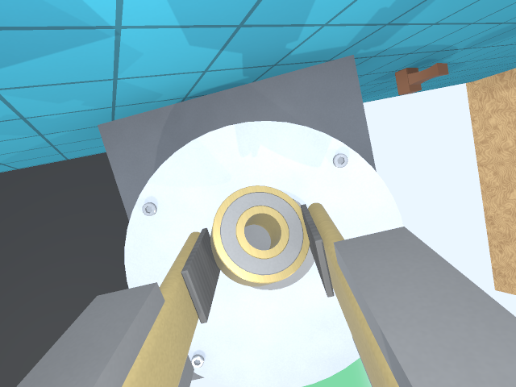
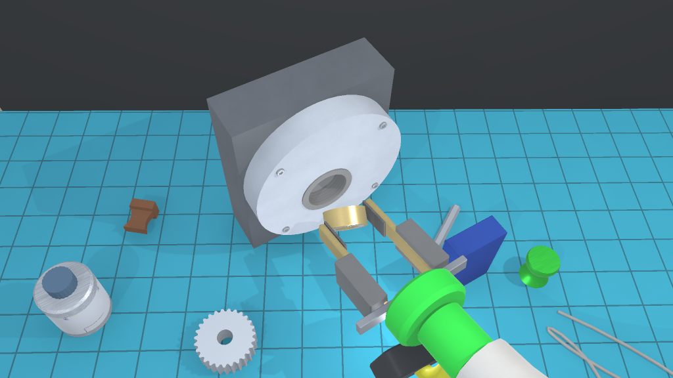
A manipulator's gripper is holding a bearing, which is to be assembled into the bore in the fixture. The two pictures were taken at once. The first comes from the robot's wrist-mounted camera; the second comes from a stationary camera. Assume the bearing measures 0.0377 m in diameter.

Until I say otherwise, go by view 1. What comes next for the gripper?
Swing the bearing's back end 13° left and 30° away from the camera, pivoting on its leading end. Shift the bearing 6.4 mm right and 7.2 mm away from the camera. Then slide it straight in.
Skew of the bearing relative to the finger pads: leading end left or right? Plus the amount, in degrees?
Left, 21°
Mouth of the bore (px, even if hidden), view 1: (268, 242)
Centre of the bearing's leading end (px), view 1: (254, 240)
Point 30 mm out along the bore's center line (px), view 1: (270, 265)
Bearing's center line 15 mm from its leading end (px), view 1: (262, 232)
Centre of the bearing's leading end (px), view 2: (343, 209)
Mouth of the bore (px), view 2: (327, 190)
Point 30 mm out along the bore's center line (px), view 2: (345, 214)
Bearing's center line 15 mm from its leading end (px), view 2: (346, 226)
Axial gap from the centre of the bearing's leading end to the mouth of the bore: 20.3 mm
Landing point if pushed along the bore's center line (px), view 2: (331, 193)
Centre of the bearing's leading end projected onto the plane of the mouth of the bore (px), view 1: (255, 228)
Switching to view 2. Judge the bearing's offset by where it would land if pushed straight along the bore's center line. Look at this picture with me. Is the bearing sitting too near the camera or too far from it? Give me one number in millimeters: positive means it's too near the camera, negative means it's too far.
-9.6 mm
